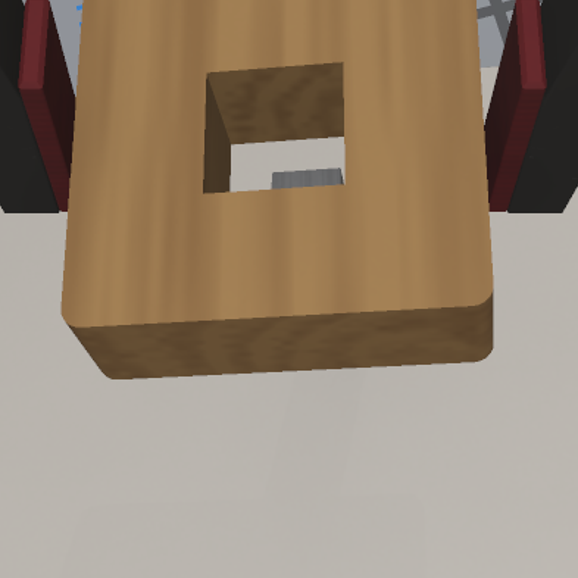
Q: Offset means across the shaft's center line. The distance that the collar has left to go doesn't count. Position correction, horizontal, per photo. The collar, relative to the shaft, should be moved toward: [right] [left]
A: Right
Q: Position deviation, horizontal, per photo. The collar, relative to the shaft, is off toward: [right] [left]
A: Left
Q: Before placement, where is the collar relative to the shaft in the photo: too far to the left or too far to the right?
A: It's too far to the left.
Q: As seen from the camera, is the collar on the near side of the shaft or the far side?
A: far
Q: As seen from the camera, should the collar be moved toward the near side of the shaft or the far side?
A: near
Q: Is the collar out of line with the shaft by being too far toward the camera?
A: No
